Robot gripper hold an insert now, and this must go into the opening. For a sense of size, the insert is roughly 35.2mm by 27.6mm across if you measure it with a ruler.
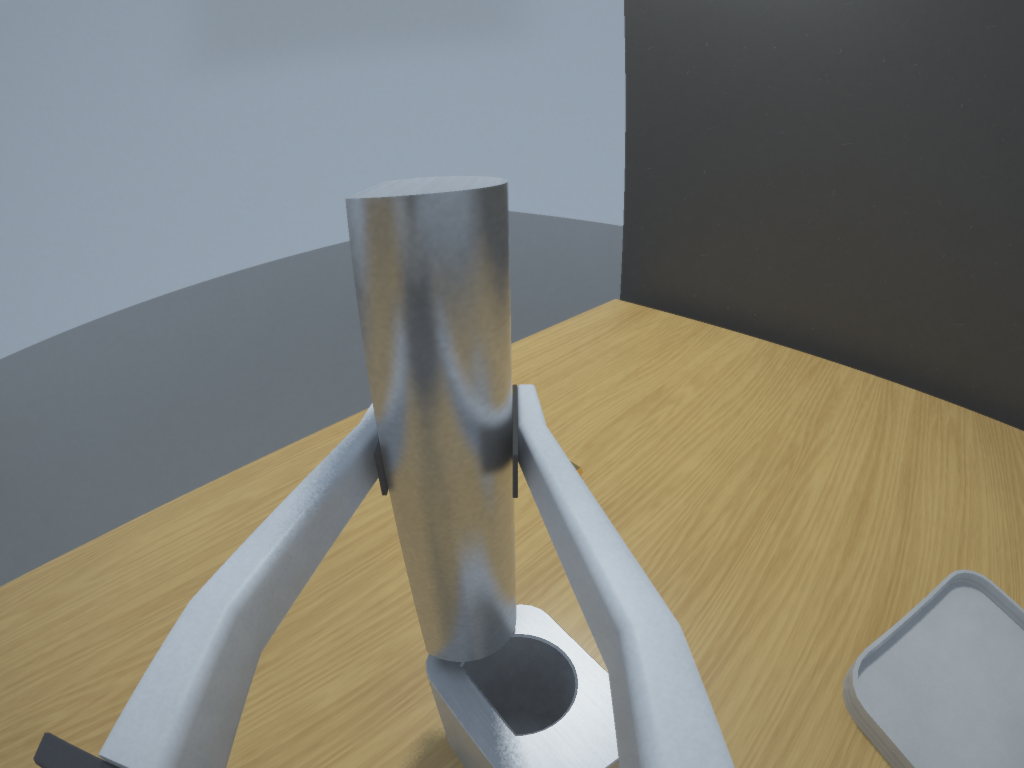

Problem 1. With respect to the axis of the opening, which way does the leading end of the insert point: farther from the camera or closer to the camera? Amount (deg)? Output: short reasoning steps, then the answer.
If it were straight, the insert would be seen about 37° from end-on
It's seen about 36° from end-on
Its back end leans 37 - 36 = 1° closer to the camera, so its leading end points farther from the camera
So: Farther, 1 degree

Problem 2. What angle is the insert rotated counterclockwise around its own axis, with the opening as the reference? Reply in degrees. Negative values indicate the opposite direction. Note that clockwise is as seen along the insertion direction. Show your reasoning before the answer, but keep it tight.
Across its leading end, its midline runs from (420, 615) to (504, 617)
Matched to the opening, that would run from (425, 635) to (497, 598)
So it's rolled about 35° clockwise
So: -35

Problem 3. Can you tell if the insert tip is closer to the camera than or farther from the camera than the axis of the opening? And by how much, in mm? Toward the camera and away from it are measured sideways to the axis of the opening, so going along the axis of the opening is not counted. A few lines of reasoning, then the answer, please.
Leading end at (462, 617), opening at (516, 682)
Gap along the axis ≈ 4.1 mm
Pushed straight in, it lands at (463, 624)
Its miss has a component of 63.0 px farther from the camera
Scale that way ≈ 2.57 px/mm
Offset = 63.0 / 2.57 = 24.5 mm
So: Farther, 24.5 mm
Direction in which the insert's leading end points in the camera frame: [0.02, 0.88, 0.47]
